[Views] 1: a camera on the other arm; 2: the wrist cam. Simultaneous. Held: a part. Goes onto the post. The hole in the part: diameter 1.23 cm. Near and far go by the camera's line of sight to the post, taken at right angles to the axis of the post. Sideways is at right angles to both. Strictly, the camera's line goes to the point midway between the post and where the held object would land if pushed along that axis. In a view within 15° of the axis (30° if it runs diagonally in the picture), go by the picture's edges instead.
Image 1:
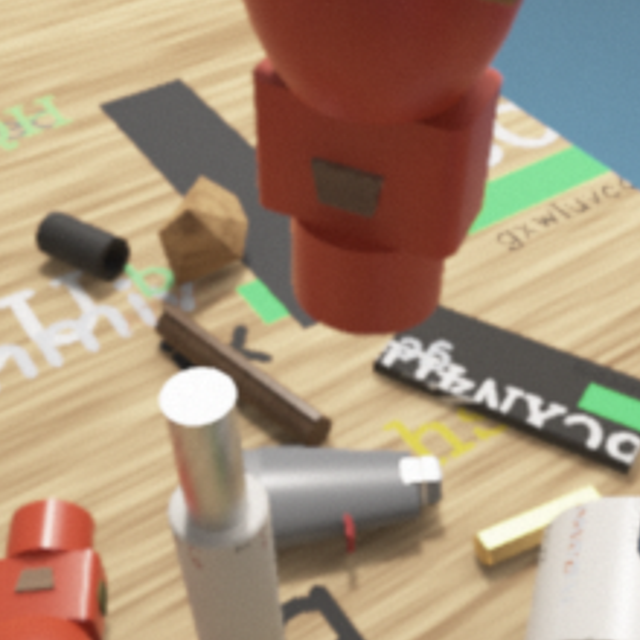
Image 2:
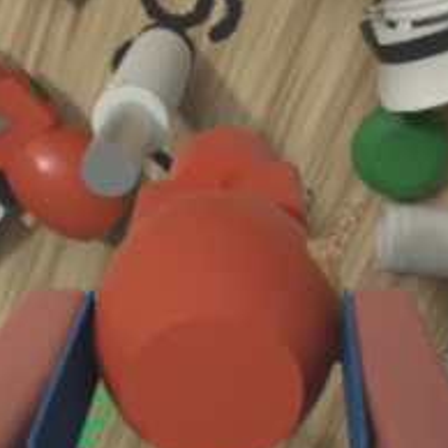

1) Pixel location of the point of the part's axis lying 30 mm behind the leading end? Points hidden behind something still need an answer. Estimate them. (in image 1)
(376, 79)
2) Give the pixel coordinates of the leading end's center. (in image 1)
(367, 286)
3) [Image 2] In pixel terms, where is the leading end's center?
(227, 180)
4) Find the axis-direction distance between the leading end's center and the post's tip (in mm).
28 mm
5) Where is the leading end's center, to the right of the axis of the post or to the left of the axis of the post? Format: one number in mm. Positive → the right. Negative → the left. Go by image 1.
+25
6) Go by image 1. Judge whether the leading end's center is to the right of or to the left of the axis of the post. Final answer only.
right
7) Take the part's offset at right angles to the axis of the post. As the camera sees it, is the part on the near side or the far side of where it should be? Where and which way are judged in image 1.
the near side
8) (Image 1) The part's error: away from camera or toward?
Toward the camera.
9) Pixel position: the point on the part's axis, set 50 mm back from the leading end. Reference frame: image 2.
(217, 331)
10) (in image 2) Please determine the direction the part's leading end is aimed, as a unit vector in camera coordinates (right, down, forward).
[-0.08, -0.40, 0.91]
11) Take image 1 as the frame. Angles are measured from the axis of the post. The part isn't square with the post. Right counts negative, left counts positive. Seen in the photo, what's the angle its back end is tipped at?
-2°
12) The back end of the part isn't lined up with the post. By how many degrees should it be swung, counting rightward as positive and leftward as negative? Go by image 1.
-2°
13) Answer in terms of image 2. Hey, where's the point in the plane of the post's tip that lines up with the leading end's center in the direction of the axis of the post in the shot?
(235, 127)
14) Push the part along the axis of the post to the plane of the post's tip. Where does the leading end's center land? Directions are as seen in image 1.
(367, 425)
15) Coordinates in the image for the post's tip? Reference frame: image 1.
(197, 395)
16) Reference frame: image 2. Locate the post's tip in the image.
(109, 170)
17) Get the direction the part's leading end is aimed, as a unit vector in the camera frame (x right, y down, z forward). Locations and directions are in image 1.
[-0.02, 0.69, 0.73]
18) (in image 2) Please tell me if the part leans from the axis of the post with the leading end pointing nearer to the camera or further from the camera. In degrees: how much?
further, 1 degree
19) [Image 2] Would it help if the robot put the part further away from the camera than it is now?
Yes
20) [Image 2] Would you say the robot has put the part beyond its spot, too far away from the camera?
No
